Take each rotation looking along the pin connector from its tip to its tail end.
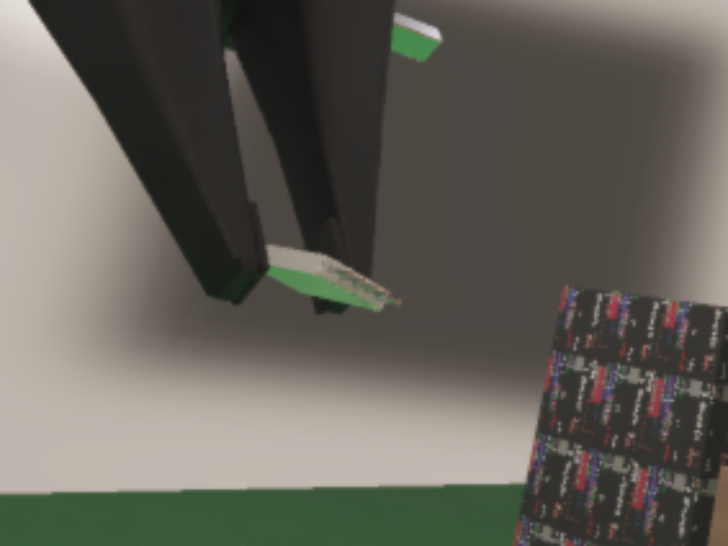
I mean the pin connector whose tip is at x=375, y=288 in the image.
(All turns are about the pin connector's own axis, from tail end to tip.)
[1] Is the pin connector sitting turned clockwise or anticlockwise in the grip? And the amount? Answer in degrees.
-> 20° clockwise
